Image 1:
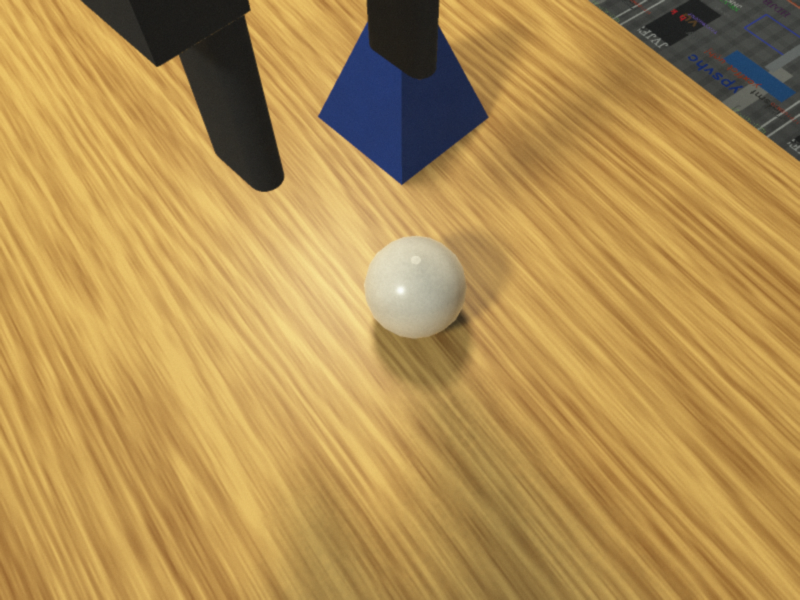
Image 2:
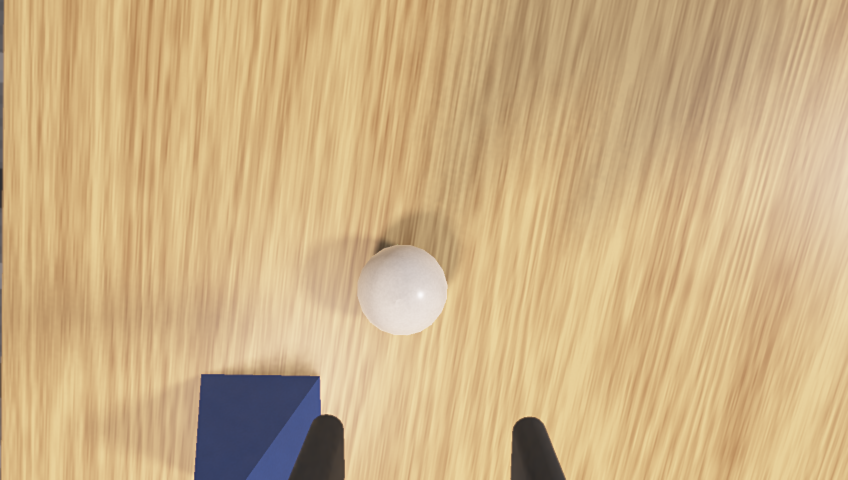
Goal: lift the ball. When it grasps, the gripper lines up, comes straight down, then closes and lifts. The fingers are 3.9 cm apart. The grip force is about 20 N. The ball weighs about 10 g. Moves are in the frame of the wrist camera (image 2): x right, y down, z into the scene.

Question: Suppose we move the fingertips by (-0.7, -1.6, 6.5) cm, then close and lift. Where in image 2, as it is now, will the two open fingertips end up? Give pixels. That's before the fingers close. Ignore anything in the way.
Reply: (352, 334) and (461, 335)

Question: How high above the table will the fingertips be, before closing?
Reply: 2.0 cm

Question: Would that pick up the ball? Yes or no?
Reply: No

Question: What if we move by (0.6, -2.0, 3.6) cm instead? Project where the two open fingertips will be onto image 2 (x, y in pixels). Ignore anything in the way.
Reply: (382, 337) and (510, 338)

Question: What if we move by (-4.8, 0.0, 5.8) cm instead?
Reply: (229, 383) and (342, 385)
